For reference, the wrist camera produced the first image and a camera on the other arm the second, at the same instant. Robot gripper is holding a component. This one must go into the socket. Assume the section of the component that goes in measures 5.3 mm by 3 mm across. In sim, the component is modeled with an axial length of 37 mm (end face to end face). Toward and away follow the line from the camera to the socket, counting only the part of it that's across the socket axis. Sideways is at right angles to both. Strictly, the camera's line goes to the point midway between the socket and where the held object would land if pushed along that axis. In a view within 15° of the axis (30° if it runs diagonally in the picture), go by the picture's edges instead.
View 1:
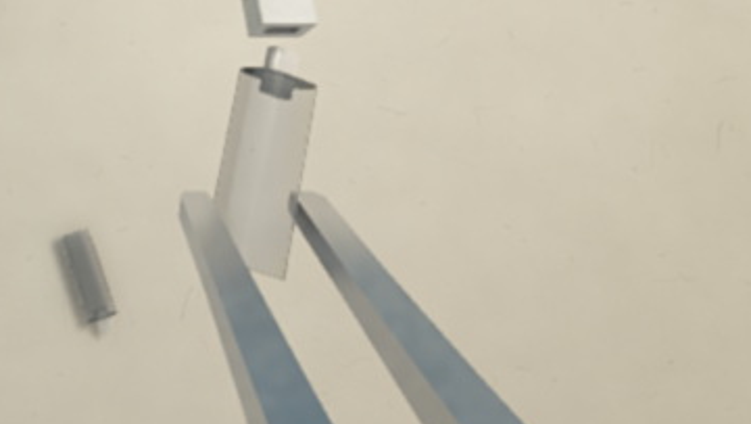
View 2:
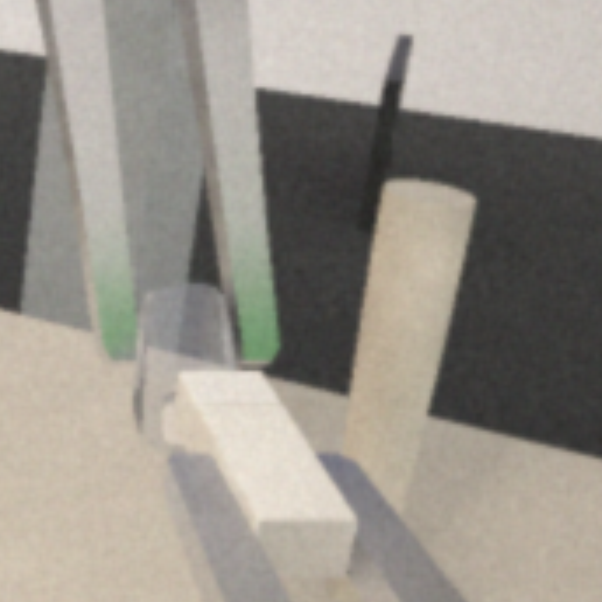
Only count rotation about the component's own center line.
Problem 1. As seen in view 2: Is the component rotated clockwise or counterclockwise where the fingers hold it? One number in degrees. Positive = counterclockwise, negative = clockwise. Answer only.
+16
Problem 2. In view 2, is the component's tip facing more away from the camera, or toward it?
Toward
